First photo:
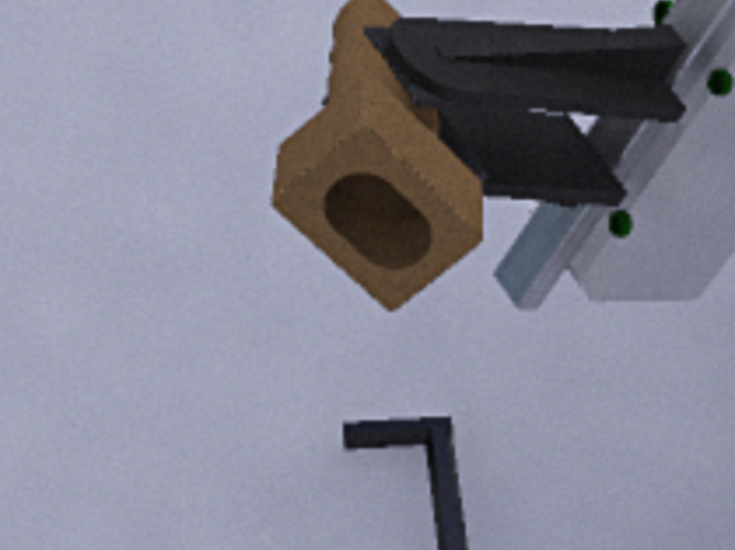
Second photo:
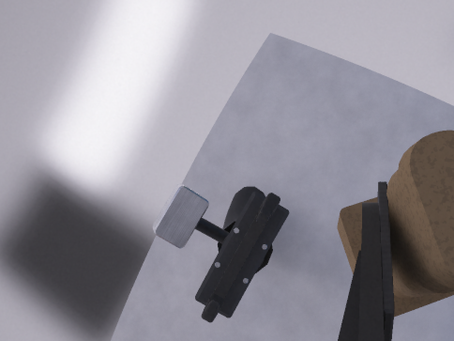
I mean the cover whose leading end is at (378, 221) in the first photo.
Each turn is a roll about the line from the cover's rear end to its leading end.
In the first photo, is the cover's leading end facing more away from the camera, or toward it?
Toward
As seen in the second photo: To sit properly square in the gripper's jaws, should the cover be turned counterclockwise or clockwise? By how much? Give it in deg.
19° clockwise
